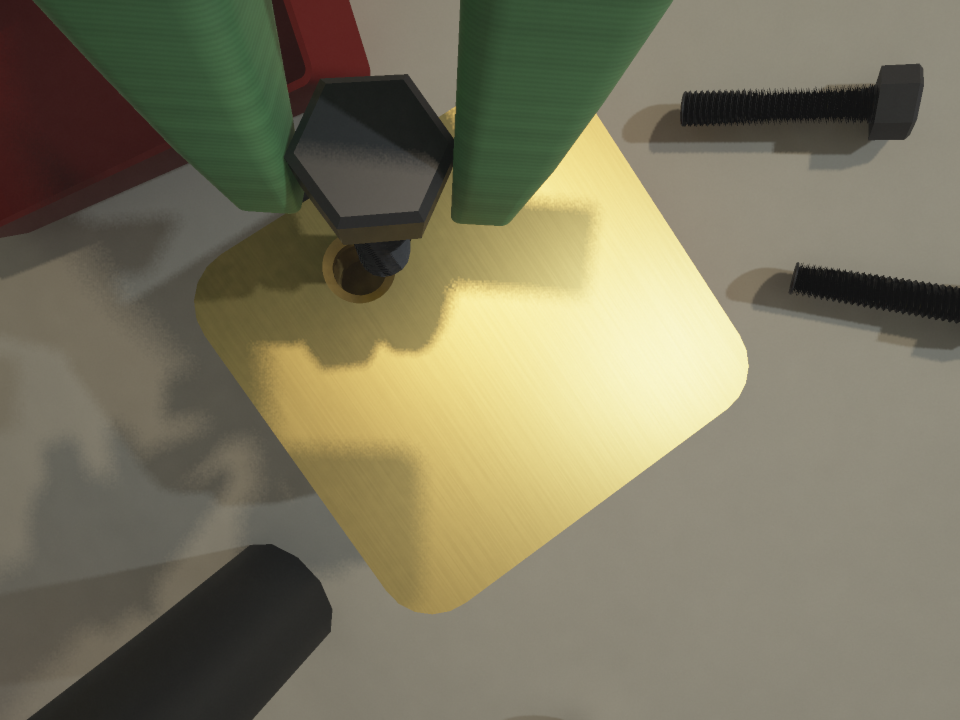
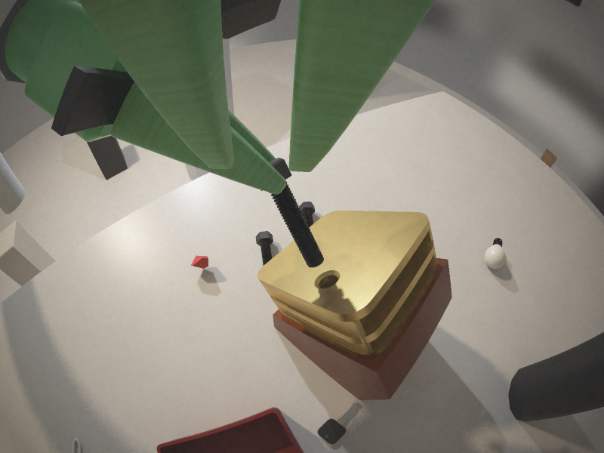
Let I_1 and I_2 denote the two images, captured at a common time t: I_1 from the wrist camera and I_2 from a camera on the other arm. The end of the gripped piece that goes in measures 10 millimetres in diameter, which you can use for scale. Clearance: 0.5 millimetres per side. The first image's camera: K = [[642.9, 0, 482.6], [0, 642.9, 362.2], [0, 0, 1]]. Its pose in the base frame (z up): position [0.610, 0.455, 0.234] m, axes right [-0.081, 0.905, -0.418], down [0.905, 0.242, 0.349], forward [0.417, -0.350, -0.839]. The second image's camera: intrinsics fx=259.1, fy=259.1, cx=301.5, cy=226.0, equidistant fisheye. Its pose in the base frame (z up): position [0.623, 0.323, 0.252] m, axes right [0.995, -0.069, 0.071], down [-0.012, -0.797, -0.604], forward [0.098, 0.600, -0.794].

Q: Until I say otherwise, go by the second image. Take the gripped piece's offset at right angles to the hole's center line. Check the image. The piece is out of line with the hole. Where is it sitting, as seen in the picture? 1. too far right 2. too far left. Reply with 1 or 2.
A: 2
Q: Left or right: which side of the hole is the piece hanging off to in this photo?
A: left
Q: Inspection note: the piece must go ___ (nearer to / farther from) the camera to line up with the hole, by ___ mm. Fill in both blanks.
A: Nearer to, 5.2 mm
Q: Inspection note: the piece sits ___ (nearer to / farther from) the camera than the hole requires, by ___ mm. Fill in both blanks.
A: Farther from, 5.2 mm
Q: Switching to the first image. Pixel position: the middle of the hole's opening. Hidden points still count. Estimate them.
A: (359, 267)
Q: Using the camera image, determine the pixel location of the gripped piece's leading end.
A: (383, 251)
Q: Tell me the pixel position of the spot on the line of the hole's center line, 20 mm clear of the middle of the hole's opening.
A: (352, 248)
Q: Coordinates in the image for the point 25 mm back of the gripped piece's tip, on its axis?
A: (380, 221)
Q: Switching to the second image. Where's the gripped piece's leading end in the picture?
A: (315, 262)
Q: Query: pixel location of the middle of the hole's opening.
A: (327, 279)
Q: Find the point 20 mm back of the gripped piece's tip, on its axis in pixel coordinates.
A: (300, 231)
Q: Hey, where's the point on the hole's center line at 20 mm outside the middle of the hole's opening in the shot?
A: (312, 249)
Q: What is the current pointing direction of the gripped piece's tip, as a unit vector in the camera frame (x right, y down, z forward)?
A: [0.41, 0.83, 0.38]
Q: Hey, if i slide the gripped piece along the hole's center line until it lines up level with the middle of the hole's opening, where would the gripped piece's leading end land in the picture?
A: (322, 275)
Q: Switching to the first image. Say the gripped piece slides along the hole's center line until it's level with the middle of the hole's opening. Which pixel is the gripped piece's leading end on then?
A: (384, 260)
